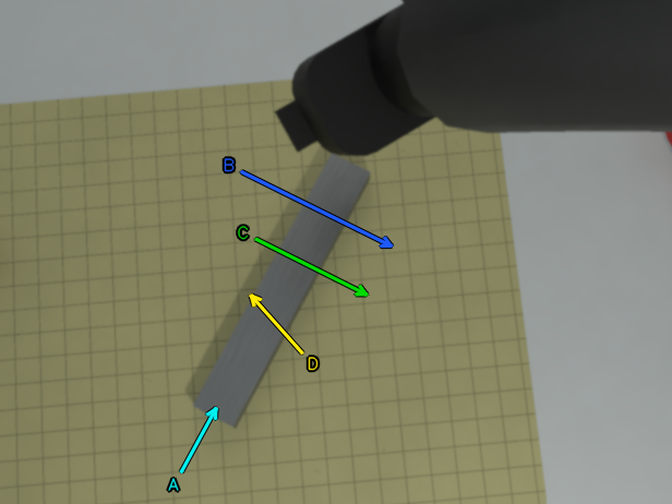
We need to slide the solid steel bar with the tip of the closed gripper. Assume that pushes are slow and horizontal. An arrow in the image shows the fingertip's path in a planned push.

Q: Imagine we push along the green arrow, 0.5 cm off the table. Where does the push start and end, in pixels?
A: From (256, 239) to (366, 294)

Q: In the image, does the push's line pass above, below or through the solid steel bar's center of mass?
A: Above it

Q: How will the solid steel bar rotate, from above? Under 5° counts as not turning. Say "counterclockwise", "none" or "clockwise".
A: clockwise
